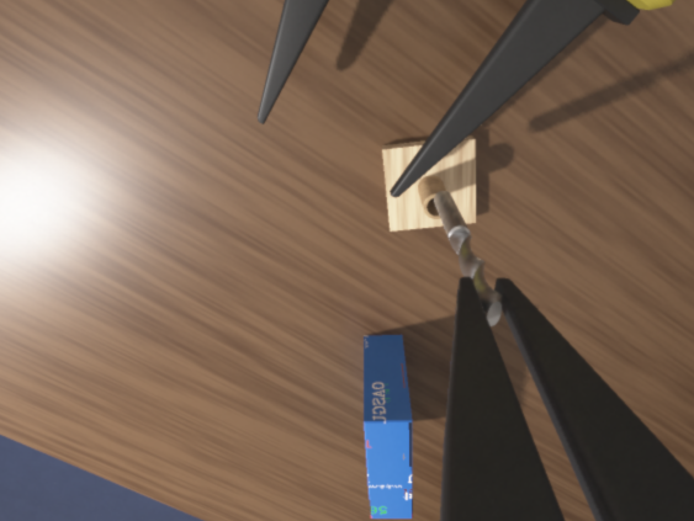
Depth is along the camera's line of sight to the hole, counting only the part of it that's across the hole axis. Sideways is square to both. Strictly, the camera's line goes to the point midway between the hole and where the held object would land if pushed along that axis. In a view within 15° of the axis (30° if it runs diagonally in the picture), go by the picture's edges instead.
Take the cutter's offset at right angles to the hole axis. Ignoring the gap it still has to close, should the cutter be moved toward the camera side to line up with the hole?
No
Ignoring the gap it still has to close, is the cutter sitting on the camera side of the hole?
Yes
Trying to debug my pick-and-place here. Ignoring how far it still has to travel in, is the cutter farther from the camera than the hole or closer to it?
Closer
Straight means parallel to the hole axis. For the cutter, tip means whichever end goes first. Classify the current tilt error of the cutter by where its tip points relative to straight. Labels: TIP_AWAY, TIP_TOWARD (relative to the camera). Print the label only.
TIP_AWAY
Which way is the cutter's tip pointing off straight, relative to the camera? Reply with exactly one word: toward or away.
away
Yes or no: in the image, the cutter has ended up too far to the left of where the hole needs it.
No
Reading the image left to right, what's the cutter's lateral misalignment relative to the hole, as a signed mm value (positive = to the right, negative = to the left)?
+3.3 mm
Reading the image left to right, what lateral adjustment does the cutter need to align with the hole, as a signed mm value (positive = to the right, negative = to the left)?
-3.3 mm
